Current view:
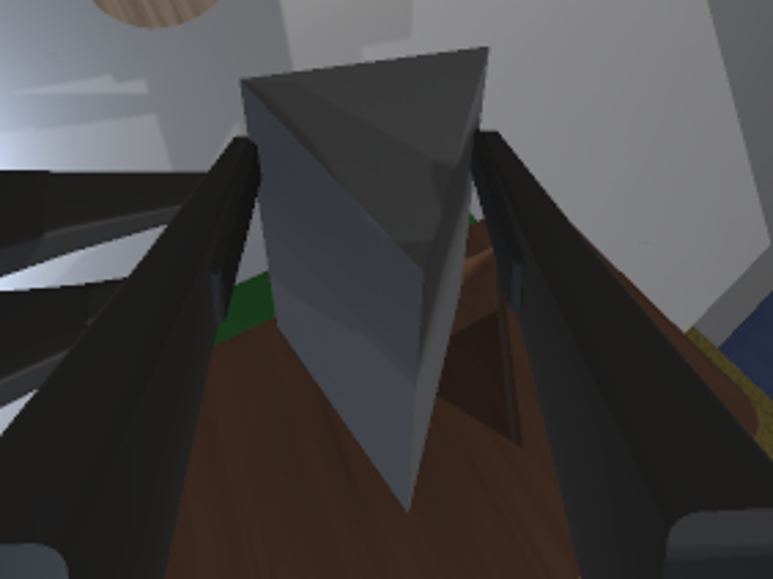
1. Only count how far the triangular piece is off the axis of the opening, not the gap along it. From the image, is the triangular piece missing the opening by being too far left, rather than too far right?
Yes
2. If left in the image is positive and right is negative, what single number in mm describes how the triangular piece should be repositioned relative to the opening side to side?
-15.8 mm
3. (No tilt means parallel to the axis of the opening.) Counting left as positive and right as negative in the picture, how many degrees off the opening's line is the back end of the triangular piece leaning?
-4.6°
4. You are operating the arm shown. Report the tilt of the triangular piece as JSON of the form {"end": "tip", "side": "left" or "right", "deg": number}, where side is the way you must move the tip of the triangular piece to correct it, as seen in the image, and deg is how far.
{"end": "tip", "side": "right", "deg": 4.6}
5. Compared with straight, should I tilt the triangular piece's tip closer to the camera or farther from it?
Closer to the camera.
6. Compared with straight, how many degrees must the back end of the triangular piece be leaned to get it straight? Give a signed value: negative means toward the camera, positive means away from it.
+10.6°
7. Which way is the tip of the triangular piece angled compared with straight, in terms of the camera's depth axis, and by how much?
Away from the camera, 10.6°
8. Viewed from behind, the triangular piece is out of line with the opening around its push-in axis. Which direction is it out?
Clockwise
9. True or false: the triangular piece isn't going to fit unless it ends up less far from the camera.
False
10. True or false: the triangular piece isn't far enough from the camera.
True
